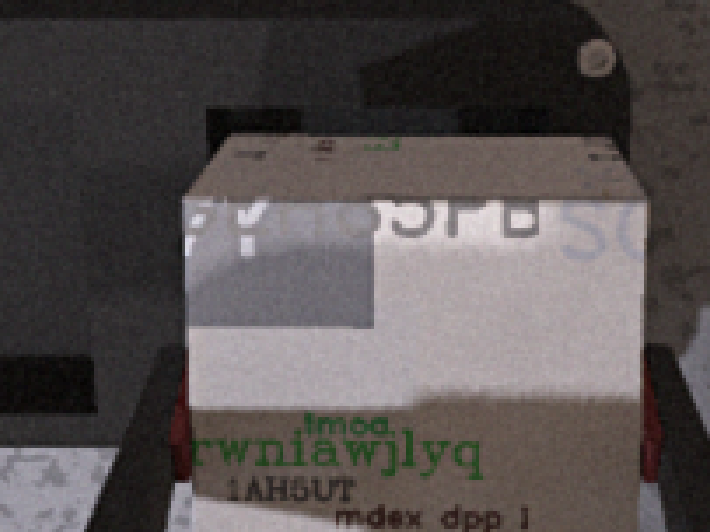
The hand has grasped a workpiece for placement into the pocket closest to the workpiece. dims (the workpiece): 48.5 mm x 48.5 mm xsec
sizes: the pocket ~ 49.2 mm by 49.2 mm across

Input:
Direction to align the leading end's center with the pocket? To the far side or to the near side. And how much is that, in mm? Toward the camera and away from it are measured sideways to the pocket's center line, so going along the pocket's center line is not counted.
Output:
Far side, 2.4 mm
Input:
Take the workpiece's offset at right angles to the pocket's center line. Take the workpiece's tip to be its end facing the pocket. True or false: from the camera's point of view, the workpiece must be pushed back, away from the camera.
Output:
True
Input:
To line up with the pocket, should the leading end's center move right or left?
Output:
Left
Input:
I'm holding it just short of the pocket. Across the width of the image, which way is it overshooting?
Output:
To the right.
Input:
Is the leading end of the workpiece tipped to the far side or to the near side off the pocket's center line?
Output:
Far side
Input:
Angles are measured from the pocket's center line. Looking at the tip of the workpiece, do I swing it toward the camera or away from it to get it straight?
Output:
Toward
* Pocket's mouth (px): (379, 266)
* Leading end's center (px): (419, 315)
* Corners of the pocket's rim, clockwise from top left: (205, 107), (551, 107), (542, 415), (220, 415)
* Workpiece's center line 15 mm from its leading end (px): (417, 362)
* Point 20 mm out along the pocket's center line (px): (375, 332)
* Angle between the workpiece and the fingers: 22°
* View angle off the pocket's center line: 25°
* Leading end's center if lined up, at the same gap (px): (375, 330)
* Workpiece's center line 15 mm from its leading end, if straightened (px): (419, 374)
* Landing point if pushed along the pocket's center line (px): (419, 253)
